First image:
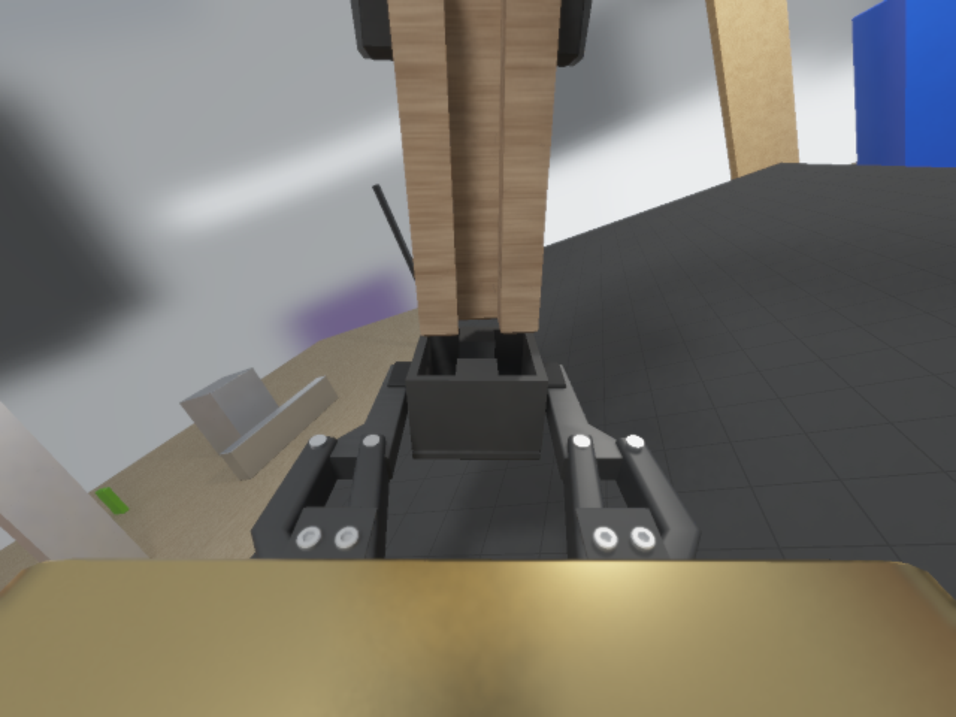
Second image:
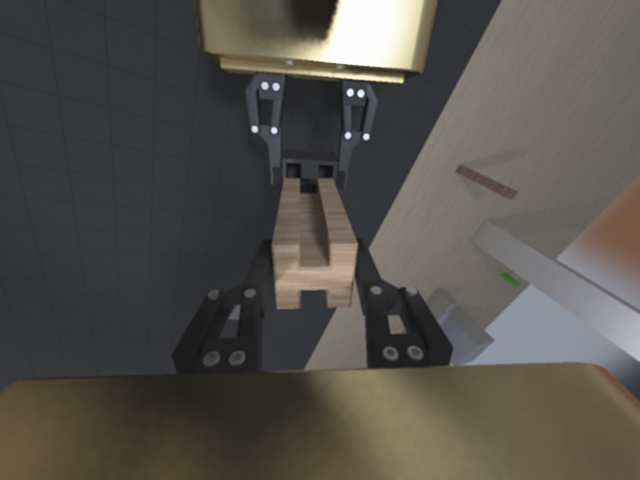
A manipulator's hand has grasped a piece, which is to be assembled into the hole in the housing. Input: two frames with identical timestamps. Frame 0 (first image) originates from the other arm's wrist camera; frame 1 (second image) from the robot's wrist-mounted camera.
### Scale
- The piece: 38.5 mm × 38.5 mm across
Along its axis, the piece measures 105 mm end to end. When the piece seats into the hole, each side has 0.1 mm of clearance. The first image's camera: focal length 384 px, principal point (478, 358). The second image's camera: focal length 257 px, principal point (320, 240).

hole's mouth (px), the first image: (477, 349)
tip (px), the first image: (476, 313)
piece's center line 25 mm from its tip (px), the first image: (475, 245)
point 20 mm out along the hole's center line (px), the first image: (477, 296)
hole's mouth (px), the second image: (309, 186)
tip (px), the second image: (308, 200)
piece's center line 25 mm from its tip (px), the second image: (309, 213)
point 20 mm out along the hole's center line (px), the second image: (309, 195)
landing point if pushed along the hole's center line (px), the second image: (308, 195)
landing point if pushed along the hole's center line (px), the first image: (476, 340)
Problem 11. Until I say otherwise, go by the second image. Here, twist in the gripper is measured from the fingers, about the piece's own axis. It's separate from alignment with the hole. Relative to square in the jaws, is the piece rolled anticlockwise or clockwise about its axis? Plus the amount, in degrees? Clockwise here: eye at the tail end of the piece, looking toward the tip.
1° clockwise
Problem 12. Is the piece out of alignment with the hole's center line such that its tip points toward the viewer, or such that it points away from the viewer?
away
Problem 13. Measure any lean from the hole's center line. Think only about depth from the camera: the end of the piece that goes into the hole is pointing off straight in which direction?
Away from the camera
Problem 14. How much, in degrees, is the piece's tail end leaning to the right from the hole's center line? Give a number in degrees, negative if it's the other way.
1
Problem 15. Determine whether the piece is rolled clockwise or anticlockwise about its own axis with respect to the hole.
anticlockwise
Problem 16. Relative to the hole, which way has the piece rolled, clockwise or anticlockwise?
anticlockwise
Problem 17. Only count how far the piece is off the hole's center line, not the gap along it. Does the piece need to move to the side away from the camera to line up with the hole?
No
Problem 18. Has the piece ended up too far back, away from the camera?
Yes
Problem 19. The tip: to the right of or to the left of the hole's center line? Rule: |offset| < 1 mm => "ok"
ok
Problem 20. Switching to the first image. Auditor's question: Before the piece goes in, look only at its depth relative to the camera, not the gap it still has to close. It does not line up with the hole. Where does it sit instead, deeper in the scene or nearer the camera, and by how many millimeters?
Deeper in the scene, 8.3 mm
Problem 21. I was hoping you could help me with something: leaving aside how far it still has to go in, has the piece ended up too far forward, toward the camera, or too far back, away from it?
back
